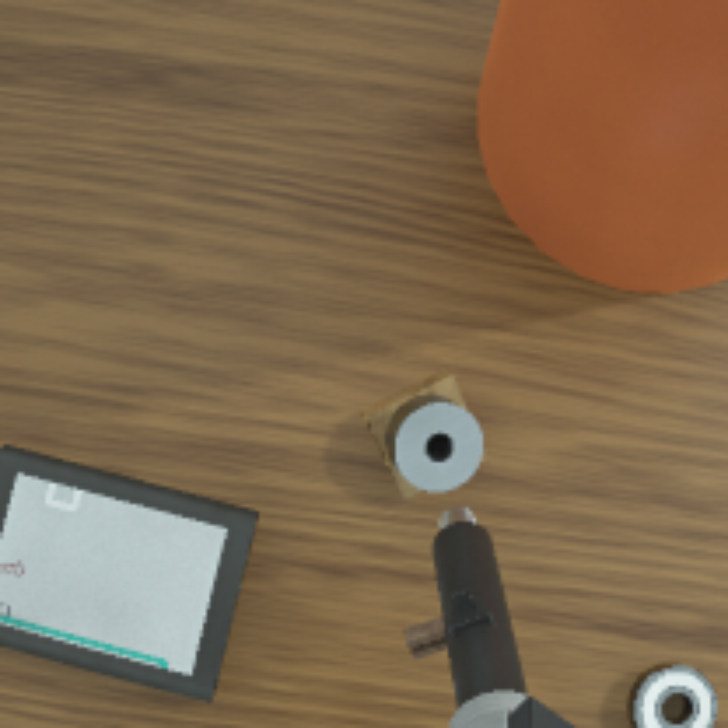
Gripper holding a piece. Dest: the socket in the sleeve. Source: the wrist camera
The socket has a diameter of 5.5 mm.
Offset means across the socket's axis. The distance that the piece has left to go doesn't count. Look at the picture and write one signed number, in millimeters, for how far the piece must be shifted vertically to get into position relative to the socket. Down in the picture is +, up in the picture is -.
+6.0 mm
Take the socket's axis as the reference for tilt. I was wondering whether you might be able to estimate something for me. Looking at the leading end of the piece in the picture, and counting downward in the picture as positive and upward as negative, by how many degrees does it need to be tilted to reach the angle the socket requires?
+15°
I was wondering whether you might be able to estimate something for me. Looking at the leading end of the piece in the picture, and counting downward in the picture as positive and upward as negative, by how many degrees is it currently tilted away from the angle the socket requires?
-15°
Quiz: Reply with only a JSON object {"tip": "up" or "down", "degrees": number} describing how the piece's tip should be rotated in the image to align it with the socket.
{"tip": "down", "degrees": 15}
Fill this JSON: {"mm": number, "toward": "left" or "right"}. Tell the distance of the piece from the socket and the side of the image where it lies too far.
{"mm": 14.5, "toward": "left"}
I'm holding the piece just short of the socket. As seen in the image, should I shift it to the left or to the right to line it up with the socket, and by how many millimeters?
To the right, 14.5 mm
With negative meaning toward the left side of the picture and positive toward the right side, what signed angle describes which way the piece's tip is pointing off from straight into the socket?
+9°
